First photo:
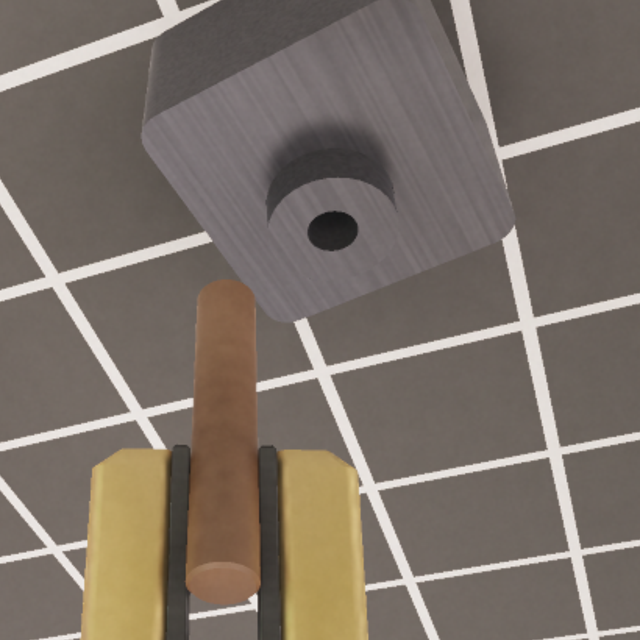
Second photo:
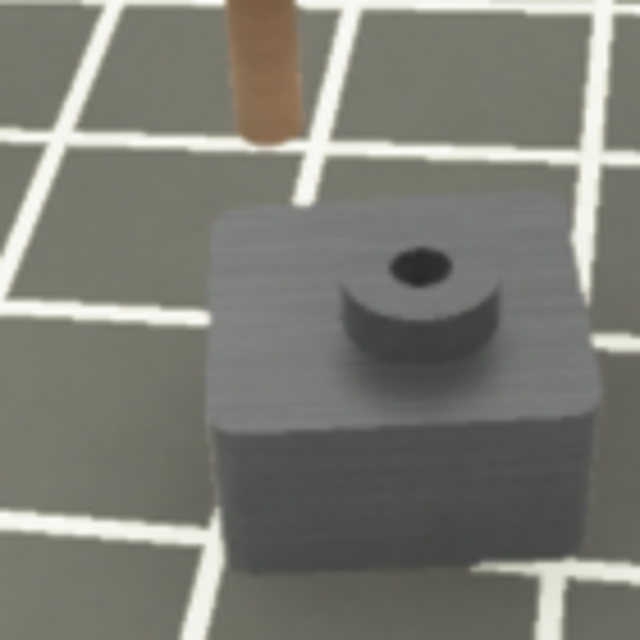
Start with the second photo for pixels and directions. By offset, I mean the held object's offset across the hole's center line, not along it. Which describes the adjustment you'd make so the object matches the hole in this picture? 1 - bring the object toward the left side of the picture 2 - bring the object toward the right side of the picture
2
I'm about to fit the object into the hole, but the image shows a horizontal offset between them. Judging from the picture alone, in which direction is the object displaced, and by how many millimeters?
Left, 13 mm.
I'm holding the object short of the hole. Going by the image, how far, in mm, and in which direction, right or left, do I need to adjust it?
13 mm, right
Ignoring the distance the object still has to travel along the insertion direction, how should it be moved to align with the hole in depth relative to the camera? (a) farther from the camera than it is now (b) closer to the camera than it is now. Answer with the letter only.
a
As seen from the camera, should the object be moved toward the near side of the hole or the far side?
far
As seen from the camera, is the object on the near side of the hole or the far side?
near
